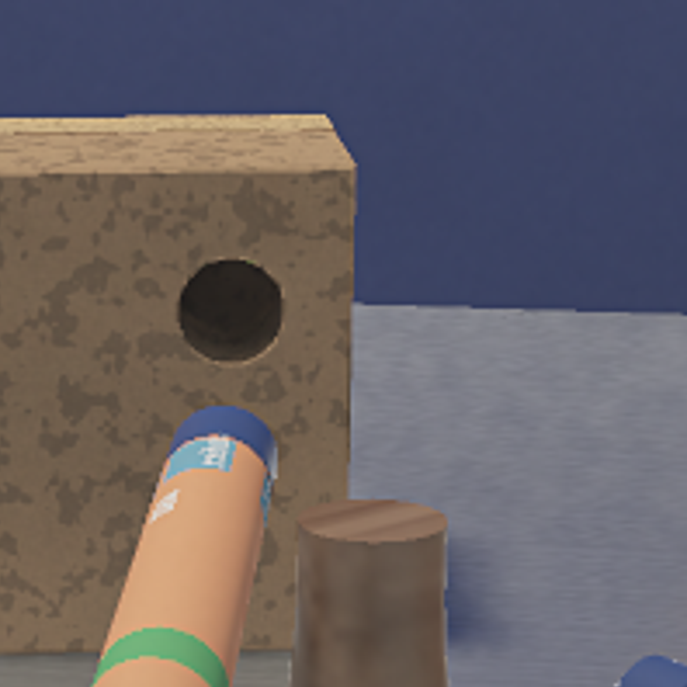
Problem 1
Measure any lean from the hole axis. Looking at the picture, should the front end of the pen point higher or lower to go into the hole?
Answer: lower
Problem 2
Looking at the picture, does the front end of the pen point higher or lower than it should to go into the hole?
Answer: higher
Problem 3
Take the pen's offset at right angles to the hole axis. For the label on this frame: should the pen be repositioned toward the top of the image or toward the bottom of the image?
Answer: Top
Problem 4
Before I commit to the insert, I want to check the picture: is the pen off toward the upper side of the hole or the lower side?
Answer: It's off toward the lower side in the picture.
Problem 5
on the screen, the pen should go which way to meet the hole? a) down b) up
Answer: b
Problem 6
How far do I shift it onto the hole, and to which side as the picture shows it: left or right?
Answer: 2.5 mm to the right
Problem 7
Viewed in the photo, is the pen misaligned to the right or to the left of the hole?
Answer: Left
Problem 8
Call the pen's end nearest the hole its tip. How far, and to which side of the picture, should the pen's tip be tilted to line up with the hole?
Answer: 8° to the left
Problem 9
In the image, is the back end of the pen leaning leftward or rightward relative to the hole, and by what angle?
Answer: Leftward, 8°
